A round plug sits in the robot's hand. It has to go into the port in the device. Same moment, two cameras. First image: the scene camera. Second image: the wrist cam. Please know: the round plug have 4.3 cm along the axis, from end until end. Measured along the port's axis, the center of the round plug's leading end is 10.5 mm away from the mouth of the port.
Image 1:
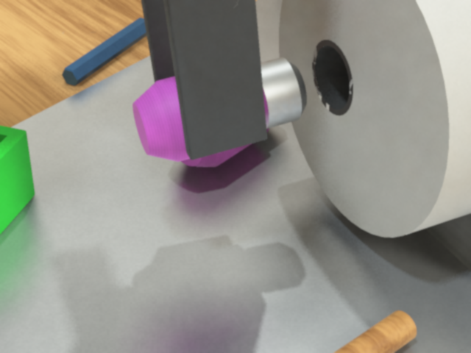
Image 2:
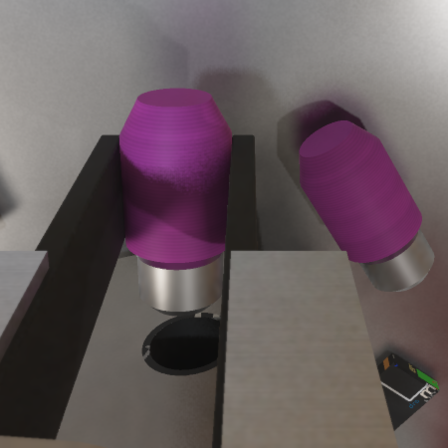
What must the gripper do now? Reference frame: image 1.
Tilt the round plug's back end 9° toward the viewer, pivoting on its tip. Then slide it straight in.
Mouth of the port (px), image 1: (332, 77)
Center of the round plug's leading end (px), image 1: (297, 86)
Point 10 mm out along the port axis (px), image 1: (299, 85)
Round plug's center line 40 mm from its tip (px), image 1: (150, 126)
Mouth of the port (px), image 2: (190, 342)
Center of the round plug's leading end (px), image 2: (181, 301)
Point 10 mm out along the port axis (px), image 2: (182, 303)
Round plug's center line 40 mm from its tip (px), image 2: (175, 111)
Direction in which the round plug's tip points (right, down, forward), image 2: [0.00, 0.94, 0.35]
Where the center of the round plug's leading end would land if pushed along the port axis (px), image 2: (189, 342)
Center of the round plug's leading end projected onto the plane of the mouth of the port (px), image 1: (332, 78)
